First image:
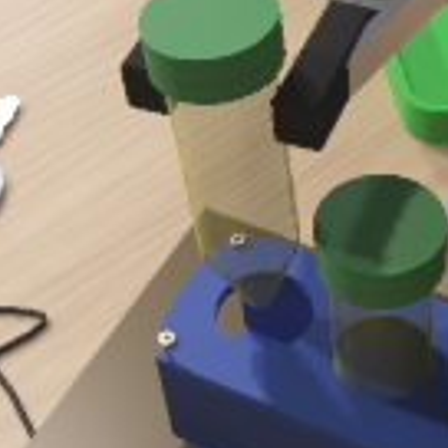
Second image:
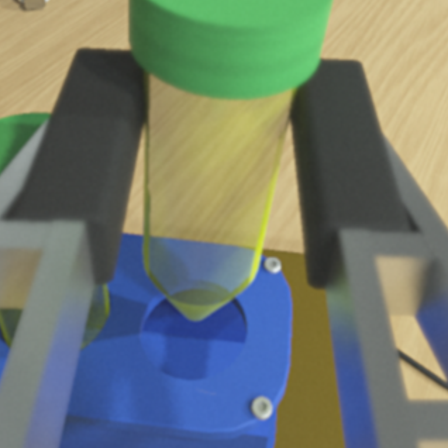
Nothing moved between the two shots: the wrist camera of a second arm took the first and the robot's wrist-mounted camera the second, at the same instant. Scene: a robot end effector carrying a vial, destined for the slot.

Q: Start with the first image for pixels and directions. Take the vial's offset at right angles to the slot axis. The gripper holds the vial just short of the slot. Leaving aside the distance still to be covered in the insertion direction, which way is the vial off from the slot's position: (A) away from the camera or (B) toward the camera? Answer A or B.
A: B
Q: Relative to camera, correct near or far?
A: Far
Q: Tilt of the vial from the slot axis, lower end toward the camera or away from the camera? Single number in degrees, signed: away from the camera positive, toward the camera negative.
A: -3
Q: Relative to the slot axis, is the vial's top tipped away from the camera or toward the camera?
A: away
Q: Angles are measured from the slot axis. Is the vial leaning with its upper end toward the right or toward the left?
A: Its upper end is leaning toward the left.
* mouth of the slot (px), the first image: (264, 310)
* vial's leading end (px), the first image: (260, 299)
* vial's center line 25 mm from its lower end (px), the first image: (247, 228)
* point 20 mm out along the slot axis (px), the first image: (257, 258)
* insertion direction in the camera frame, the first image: [0.07, 0.69, 0.72]
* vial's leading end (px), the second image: (195, 308)
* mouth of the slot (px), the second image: (194, 326)
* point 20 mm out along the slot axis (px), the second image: (194, 274)
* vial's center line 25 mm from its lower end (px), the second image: (202, 241)
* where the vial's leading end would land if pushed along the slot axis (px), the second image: (195, 322)
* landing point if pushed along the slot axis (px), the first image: (262, 313)
